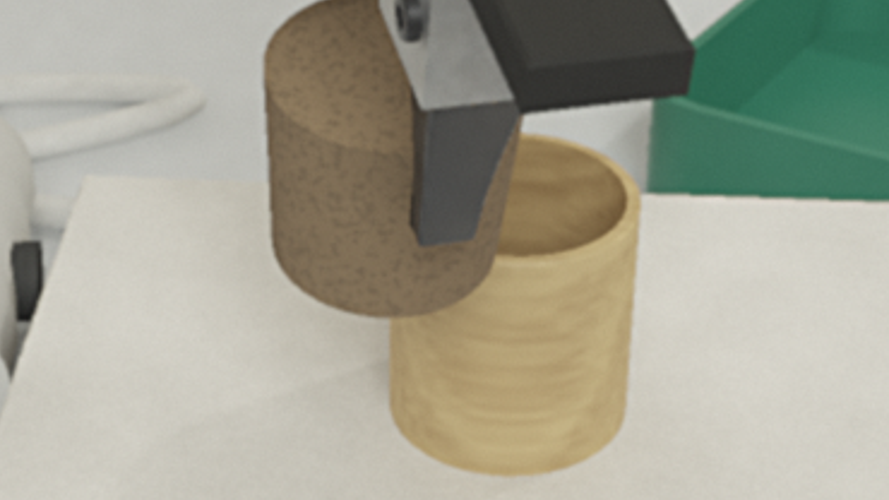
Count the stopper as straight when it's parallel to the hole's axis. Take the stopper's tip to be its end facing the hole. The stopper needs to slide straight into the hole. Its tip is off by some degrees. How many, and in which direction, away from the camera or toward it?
9.2 degrees, away from the camera.
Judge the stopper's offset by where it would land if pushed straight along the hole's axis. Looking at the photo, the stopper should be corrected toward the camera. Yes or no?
No
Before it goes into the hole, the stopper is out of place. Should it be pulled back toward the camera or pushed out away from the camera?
Pushed out
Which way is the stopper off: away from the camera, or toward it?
toward
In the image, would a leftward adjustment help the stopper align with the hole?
No
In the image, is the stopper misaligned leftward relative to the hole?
Yes
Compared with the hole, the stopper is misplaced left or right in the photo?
Left
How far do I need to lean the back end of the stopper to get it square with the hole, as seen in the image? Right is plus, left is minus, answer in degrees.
-3.2°
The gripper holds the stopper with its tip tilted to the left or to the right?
The tip is tilted to the left.
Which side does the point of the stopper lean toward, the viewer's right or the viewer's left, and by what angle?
The viewer's left, 3.2°
